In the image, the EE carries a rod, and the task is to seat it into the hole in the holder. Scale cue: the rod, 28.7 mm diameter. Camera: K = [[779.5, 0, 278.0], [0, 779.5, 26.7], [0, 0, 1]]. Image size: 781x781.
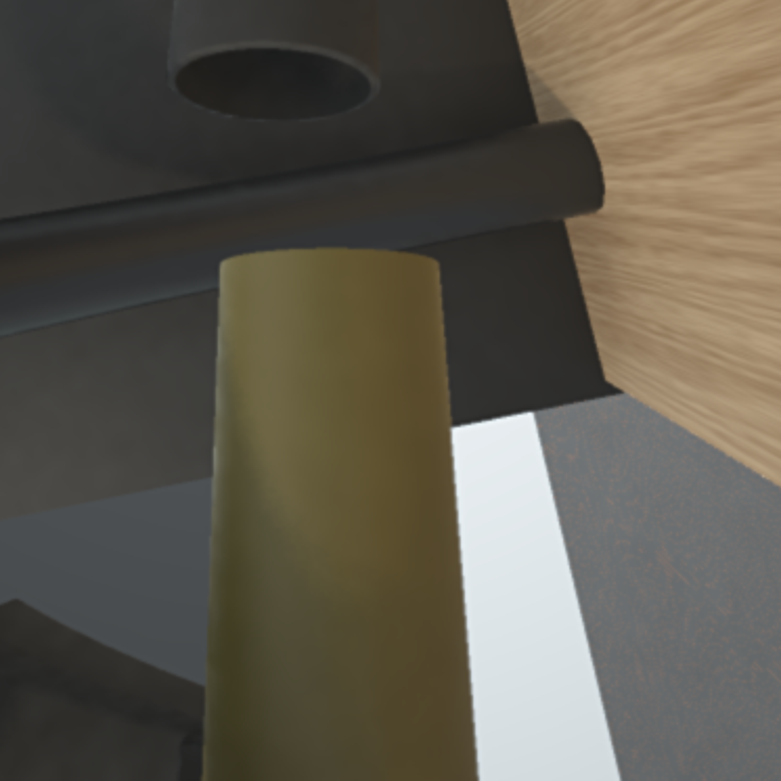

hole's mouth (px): (273, 88)
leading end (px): (328, 266)
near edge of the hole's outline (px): (270, 48)
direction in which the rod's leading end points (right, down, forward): [0.00, -0.91, 0.42]
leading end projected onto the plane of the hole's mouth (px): (330, 83)
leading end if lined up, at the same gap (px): (265, 266)
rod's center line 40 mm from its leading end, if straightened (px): (325, 640)
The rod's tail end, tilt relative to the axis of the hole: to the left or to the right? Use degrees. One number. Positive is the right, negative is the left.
2
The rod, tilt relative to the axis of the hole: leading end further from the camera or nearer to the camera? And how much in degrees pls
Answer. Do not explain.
nearer, 1 deg
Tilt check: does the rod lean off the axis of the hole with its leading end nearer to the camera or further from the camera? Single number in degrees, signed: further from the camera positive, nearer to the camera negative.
-1
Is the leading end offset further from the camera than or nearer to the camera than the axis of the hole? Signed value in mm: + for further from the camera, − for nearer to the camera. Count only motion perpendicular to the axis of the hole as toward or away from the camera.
-2.4
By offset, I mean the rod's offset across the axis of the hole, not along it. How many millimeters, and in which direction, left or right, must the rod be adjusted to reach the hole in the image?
8.5 mm, left
